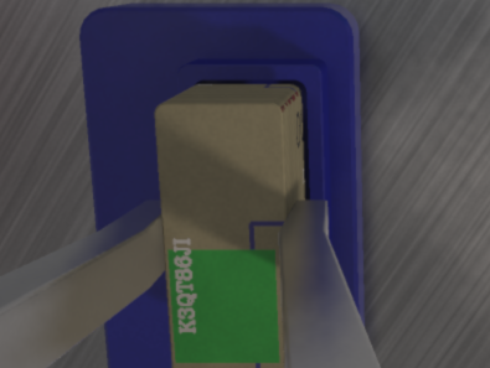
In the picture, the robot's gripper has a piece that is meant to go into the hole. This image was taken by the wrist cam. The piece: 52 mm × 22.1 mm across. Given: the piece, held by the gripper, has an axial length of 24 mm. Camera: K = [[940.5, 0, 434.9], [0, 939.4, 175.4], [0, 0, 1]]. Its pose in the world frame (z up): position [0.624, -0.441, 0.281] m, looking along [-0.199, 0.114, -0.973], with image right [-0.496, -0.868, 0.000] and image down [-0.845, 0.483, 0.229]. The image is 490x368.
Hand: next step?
It's lined up and straight, so slide it straight in.
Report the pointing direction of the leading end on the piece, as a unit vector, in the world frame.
[0.00, 0.00, -1.00]
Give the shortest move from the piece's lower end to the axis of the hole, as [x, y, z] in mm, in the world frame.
[-0.1, 0.2, 0.0]
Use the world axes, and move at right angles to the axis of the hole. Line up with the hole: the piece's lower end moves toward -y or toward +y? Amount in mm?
0.2 mm +y
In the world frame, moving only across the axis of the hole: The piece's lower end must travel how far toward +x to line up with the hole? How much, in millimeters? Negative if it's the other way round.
-0.1
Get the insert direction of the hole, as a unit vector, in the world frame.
[0.00, 0.00, -1.00]
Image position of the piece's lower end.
(250, 211)
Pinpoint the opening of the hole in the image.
(254, 206)
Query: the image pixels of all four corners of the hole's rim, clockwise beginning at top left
(191, 79), (306, 79), (314, 326), (206, 326)
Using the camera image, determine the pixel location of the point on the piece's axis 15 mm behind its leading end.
(235, 233)
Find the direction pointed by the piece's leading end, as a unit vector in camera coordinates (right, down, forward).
[0.00, -0.23, 0.97]
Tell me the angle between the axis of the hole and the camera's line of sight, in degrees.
19
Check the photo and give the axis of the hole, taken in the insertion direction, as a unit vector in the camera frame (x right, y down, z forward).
[0.00, -0.23, 0.97]
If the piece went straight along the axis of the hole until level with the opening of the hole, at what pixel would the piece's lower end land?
(255, 206)
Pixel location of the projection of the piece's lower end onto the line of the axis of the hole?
(250, 212)
